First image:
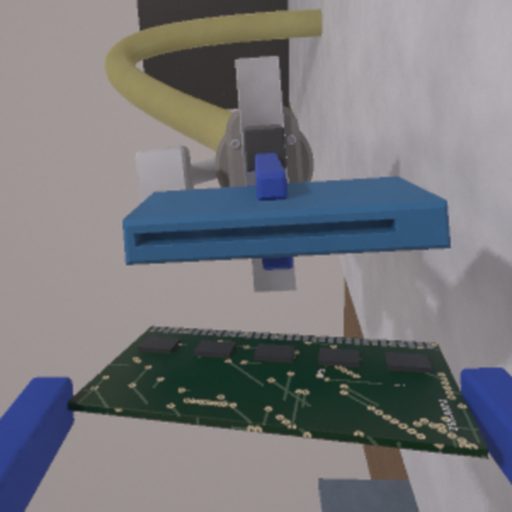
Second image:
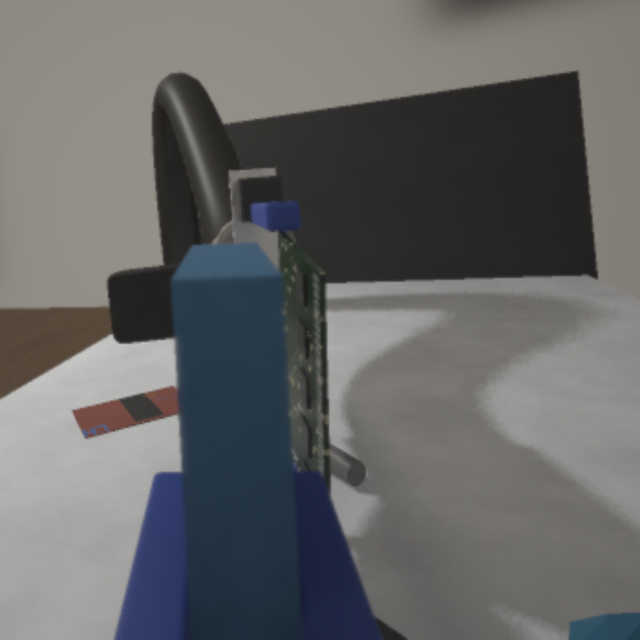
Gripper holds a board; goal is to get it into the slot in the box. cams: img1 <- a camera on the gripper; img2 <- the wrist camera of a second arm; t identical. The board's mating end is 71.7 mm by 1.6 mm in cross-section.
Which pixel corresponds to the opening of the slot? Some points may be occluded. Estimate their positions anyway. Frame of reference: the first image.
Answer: (262, 233)

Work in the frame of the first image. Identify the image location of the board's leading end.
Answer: (283, 336)

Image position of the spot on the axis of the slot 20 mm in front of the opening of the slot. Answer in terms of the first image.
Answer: (264, 255)

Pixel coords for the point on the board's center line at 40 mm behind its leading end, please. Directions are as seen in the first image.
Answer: (253, 426)

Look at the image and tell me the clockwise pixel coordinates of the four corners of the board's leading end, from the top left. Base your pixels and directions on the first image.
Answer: (156, 325), (430, 342), (431, 349), (156, 332)

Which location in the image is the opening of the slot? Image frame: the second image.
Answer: (230, 434)

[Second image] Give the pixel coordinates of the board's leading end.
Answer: (326, 418)

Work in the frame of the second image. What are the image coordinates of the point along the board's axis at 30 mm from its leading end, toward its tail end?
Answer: (293, 356)

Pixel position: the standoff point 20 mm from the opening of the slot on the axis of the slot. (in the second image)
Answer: (229, 397)

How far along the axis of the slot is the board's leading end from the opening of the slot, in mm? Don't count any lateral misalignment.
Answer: 14 mm

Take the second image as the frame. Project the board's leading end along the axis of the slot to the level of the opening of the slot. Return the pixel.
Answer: (339, 448)

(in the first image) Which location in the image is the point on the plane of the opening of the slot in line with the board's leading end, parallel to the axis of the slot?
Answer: (280, 312)

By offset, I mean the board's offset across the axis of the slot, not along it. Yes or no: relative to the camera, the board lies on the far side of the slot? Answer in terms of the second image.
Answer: Yes

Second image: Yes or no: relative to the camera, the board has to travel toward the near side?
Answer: Yes

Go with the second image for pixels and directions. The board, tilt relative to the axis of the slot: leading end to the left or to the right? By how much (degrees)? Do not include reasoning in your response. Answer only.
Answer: right, 4°

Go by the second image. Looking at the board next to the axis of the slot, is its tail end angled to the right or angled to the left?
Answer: left

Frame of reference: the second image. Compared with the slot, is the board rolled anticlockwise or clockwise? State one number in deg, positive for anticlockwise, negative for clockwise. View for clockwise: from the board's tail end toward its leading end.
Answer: -1

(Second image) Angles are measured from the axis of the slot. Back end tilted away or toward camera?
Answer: toward

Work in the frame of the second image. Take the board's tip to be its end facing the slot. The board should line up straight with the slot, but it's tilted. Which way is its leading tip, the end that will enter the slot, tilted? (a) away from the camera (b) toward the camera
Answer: a

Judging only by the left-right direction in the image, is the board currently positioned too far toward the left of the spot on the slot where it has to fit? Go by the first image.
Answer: No

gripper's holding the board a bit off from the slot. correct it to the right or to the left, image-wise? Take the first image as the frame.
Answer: to the left

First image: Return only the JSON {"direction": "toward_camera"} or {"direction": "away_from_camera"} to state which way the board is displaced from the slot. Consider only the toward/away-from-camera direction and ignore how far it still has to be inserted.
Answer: {"direction": "away_from_camera"}

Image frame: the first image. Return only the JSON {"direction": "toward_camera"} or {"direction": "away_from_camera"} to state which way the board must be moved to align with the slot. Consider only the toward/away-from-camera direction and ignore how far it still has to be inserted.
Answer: {"direction": "toward_camera"}
